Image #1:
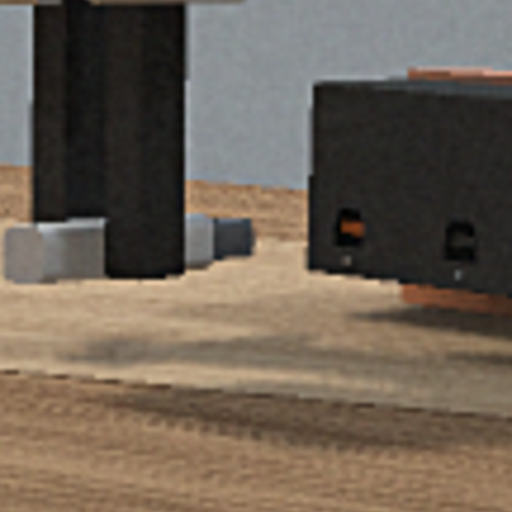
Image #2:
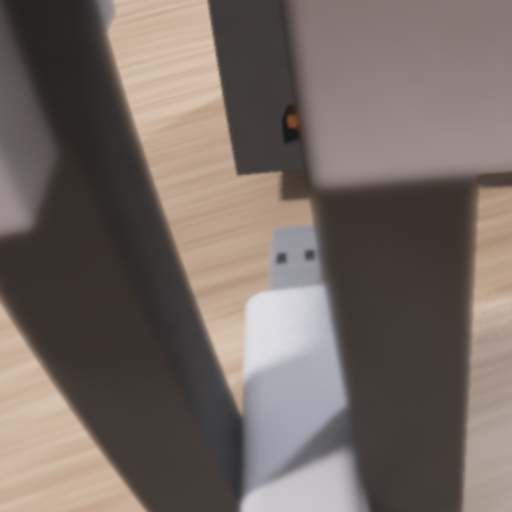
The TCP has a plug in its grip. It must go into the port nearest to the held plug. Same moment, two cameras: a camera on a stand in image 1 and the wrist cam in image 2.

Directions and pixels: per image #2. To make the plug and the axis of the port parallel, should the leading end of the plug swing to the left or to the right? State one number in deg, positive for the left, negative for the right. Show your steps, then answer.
Leading end at [299, 244]
30 mm back along its center line: [304, 444]
If it were straight, that would be at [304, 444]
The difference has a component of 0.0 px to the right
At about 9.35 px/mm, that's 0.0 / 9.35 = 0.0 mm
Its rear end leans asin(0.0 / 30) = 0° that way
Answer: 0
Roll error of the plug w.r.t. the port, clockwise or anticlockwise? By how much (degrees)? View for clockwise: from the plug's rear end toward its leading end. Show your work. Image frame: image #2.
Across its leading end, its midline runs from [269, 248] to [330, 241]
Matched to the port, that would run from [269, 247] to [330, 242]
So it's rolled about 2° anticlockwise
Answer: anticlockwise, 2°
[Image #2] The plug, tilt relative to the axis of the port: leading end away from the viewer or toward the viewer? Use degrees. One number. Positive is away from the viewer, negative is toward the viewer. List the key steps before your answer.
Leading end at [299, 244]
30 mm back along its center line: [304, 444]
If it were straight, that would be at [304, 444]
The difference has a component of 0.0 px away from the viewer
At about 4.76 px/mm, that's 0.0 / 4.76 = 0.0 mm
Its rear end leans asin(0.0 / 30) = 0° that way
Answer: 0
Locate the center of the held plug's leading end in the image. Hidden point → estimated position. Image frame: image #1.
[241, 236]
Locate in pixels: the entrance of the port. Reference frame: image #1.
[349, 228]
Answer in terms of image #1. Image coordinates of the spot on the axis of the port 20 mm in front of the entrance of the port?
[274, 234]
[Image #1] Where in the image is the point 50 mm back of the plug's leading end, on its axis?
[31, 254]
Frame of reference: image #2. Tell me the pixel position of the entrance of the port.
[308, 123]
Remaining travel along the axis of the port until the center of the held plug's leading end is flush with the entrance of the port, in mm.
27.2 mm
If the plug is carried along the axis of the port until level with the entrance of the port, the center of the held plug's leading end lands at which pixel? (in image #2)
[300, 123]
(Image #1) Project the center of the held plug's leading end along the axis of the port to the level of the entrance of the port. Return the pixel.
[345, 227]
